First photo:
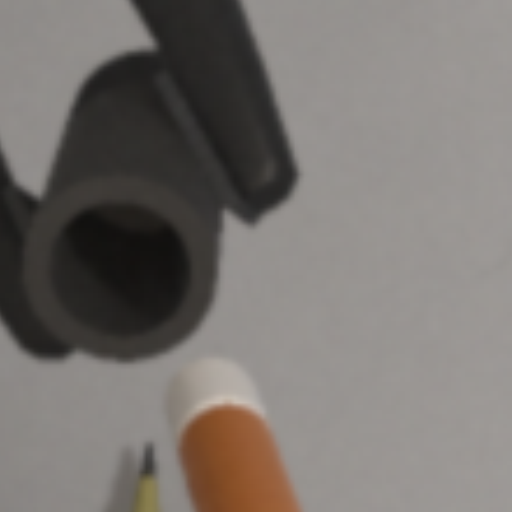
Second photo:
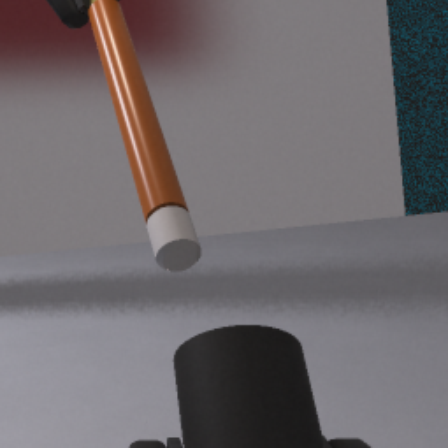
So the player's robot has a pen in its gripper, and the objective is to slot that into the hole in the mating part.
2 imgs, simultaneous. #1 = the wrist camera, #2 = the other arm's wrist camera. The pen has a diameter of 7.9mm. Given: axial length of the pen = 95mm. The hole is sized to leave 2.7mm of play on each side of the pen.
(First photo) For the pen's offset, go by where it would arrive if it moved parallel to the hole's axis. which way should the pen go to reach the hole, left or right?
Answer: left

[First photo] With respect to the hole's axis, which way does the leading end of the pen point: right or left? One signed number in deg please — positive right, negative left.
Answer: -11

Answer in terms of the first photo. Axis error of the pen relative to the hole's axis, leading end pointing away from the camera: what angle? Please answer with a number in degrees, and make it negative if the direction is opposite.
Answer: -2

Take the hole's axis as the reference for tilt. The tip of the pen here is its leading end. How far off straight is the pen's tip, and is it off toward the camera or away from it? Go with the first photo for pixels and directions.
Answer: 2°, toward the camera

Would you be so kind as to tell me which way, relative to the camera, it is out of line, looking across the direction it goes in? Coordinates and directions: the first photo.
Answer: Away from the camera

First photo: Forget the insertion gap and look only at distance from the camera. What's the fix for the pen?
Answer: Move it toward the camera.

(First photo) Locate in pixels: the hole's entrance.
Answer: (119, 269)

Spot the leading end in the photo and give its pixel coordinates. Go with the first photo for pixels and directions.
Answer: (209, 395)

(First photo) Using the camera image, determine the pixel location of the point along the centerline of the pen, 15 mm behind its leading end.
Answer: (236, 480)

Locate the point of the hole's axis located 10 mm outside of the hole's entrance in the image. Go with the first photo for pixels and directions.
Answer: (111, 306)

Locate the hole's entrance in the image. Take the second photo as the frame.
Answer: (237, 356)

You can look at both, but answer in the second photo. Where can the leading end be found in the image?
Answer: (180, 259)

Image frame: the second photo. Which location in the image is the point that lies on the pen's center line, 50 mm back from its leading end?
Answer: (125, 79)

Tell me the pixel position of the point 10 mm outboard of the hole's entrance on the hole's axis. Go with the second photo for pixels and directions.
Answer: (226, 293)

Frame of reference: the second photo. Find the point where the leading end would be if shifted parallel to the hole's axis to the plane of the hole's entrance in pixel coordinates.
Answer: (196, 382)

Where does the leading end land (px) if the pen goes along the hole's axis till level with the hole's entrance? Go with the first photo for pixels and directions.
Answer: (216, 308)
